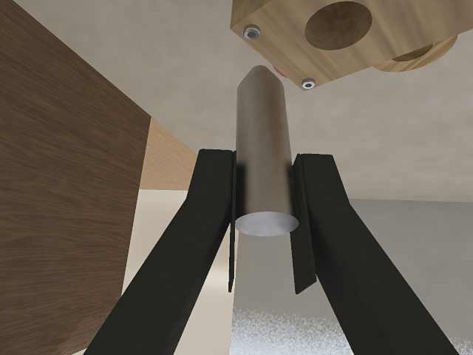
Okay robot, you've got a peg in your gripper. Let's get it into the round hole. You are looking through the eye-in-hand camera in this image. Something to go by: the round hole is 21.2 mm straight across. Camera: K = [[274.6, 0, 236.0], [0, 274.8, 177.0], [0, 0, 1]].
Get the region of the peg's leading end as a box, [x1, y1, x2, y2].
[249, 65, 270, 82]
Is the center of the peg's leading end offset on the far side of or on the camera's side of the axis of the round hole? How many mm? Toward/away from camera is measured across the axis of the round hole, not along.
11 mm to the far side
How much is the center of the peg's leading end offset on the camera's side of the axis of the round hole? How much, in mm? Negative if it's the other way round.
-11
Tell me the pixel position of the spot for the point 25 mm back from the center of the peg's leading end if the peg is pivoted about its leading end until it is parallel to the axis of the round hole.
(255, 134)
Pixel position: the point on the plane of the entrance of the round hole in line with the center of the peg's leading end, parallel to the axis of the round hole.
(260, 55)
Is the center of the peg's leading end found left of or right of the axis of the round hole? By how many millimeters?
27 mm left
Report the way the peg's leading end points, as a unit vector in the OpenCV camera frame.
[0.02, -0.85, 0.53]
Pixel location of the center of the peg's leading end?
(259, 74)
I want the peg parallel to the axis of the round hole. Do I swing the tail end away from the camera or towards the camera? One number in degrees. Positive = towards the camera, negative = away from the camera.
-17
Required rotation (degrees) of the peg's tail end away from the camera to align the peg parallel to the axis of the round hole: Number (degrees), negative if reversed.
17
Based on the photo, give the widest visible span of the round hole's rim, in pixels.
70
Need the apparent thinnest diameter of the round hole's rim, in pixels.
46
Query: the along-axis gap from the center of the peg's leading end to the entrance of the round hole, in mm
9
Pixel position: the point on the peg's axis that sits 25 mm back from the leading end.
(261, 122)
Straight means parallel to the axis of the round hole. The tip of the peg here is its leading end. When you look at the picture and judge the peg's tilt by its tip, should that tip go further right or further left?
The tip should go further right.
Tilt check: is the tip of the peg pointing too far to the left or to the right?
left
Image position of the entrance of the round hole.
(337, 28)
